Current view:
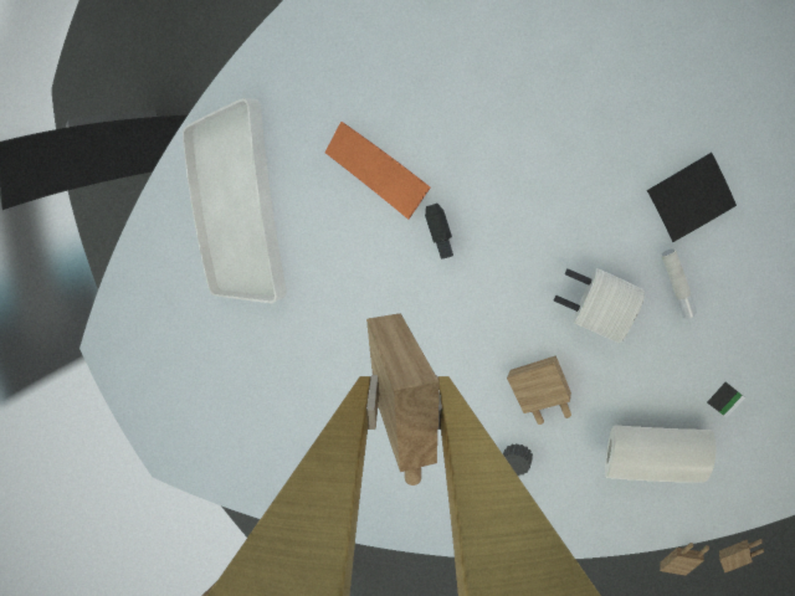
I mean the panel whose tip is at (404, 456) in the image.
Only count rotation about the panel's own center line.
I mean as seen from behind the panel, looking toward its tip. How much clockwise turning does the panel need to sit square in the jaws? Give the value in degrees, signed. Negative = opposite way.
15.3

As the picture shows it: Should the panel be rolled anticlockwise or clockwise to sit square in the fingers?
Clockwise
